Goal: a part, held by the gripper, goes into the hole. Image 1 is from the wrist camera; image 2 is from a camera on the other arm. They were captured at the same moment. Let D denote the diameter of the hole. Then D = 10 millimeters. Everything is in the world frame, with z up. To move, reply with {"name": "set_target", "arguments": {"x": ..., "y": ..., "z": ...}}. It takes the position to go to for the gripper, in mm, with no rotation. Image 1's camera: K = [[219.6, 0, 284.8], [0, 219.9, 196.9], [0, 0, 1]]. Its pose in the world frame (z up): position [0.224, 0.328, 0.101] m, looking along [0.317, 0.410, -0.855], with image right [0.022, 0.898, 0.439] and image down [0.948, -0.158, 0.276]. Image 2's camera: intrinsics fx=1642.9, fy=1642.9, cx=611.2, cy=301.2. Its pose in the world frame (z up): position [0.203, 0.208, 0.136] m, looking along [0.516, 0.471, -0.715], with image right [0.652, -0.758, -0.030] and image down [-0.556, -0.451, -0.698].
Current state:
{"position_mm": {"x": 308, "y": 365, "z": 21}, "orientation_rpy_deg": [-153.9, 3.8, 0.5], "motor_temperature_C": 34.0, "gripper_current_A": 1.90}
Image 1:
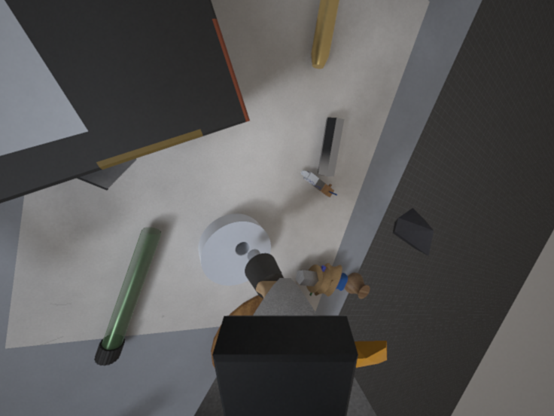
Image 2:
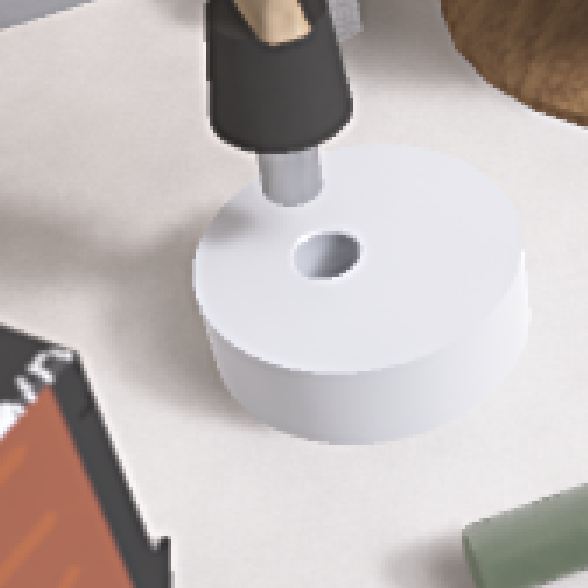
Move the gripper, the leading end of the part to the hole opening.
{"name": "set_target", "arguments": {"x": 308, "y": 361, "z": 10}}
